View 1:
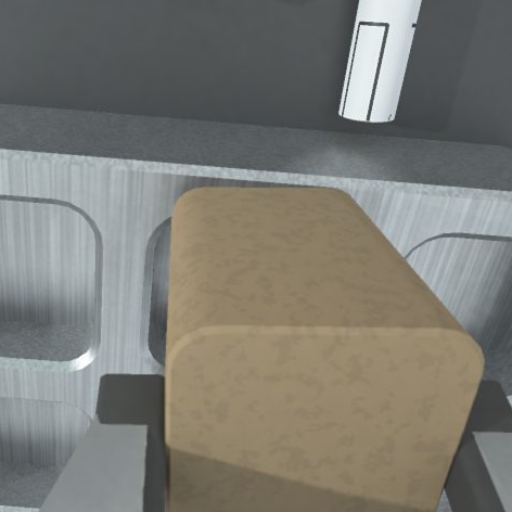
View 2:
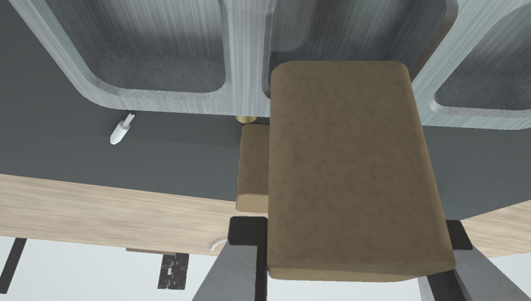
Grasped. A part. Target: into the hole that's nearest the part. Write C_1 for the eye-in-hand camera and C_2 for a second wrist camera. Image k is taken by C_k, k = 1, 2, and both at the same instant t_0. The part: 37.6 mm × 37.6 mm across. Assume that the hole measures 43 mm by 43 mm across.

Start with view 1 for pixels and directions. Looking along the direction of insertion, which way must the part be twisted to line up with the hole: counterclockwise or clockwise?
clockwise
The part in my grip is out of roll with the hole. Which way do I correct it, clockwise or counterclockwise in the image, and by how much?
Clockwise, by 5°.
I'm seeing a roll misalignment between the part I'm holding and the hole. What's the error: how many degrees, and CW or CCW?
5° CCW
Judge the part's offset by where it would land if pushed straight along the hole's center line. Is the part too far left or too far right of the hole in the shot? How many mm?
Right, 5.7 mm
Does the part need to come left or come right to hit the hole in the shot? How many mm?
Left, 5.7 mm
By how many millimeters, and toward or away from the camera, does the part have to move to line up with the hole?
11.9 mm away from the camera.
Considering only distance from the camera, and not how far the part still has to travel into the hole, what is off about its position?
It is too close to the camera
